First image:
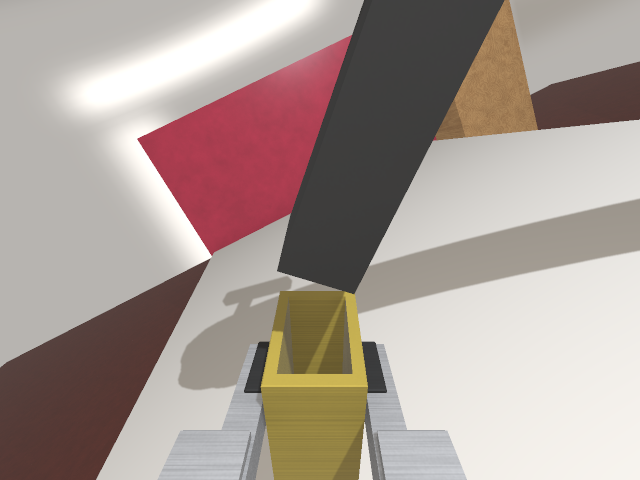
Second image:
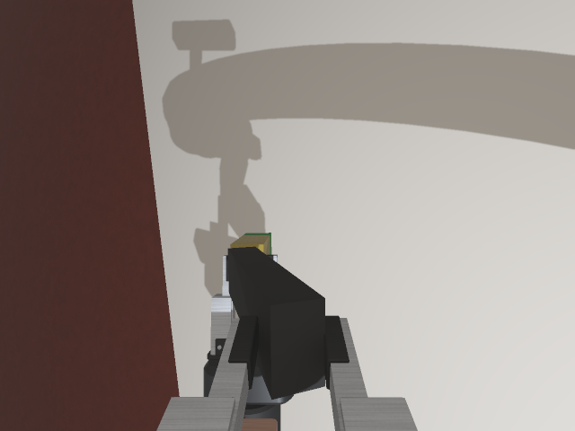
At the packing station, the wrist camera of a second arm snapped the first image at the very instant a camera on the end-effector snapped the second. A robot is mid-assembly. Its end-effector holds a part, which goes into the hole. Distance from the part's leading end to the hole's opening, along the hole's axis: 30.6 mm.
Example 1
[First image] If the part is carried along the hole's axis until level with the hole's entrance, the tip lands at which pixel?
(318, 316)

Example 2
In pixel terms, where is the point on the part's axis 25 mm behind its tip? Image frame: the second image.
(247, 276)

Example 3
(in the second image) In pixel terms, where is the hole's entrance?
(247, 268)

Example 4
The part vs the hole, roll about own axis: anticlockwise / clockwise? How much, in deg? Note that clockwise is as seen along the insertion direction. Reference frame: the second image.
0°

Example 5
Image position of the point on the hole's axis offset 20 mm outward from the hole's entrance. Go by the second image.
(243, 274)

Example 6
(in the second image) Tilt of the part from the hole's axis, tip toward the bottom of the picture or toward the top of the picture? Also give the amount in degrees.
0°

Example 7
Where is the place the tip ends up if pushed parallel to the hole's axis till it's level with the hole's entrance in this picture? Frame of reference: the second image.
(247, 261)

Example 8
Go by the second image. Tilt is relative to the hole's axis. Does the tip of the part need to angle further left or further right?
Further right

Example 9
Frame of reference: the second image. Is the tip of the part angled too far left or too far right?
Too far left

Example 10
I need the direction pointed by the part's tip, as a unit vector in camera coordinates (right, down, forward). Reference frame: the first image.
[-0.34, 0.83, 0.44]

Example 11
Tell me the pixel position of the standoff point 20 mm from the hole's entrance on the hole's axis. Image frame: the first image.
(315, 286)

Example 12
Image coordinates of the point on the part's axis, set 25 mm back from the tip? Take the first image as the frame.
(344, 185)

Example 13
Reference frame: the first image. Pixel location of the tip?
(317, 250)

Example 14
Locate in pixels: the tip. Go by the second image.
(242, 269)

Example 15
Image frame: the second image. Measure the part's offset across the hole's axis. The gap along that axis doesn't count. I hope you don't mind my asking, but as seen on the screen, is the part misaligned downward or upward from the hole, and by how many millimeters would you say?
Upward, 7.1 mm

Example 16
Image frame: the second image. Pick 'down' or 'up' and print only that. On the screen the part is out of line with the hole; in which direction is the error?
up

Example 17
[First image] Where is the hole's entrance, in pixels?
(316, 329)

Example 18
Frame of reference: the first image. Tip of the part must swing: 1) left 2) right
2
